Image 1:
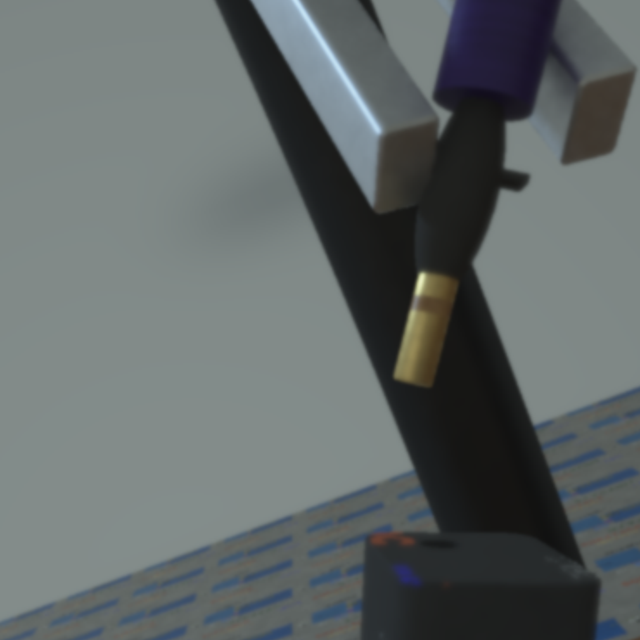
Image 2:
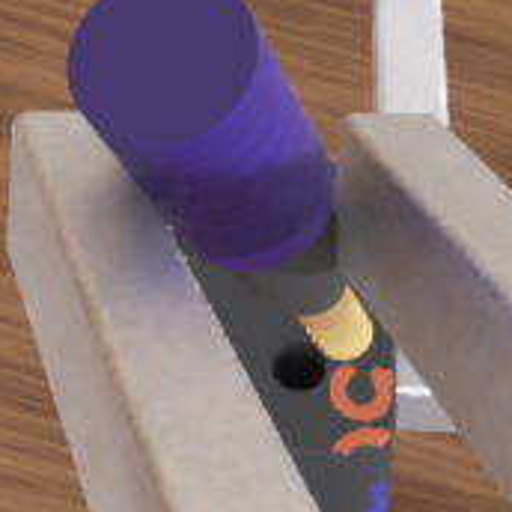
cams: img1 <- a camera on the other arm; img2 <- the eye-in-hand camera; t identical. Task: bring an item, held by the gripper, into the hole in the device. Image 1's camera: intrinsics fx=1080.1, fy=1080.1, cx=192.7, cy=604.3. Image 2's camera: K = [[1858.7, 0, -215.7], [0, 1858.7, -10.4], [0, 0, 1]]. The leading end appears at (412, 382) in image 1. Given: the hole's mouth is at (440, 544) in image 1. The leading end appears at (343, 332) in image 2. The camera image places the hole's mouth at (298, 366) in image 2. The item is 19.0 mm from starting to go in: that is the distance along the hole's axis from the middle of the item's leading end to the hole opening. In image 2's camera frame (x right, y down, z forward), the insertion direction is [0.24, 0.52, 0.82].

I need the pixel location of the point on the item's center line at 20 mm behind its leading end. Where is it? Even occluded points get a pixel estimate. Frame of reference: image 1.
(455, 212)

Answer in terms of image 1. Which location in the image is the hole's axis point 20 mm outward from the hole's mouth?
(451, 376)

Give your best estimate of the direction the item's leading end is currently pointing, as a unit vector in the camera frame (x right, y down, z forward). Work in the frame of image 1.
[-0.21, 0.96, 0.18]

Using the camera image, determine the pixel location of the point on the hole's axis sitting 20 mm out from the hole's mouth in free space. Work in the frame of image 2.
(296, 282)

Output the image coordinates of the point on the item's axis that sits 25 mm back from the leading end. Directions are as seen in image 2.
(273, 226)

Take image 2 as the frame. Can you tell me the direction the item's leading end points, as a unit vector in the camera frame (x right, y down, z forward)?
[0.44, 0.45, 0.78]

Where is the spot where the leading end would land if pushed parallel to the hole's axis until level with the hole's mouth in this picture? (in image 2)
(341, 409)

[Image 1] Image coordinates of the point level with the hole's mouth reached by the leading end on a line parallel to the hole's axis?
(403, 537)

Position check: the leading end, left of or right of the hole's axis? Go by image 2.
right

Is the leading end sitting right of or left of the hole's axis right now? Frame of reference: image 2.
right

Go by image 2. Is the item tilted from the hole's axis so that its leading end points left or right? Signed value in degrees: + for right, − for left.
12

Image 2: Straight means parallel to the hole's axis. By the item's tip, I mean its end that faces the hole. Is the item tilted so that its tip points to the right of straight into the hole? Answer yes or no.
yes

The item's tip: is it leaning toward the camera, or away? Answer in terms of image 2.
away

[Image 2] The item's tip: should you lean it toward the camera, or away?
toward

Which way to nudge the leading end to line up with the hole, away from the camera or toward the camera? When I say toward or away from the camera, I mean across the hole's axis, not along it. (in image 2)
away

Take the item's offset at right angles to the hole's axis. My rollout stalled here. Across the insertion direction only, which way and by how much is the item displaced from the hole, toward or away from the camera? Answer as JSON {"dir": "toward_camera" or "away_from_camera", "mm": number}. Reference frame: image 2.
{"dir": "toward_camera", "mm": 3.9}
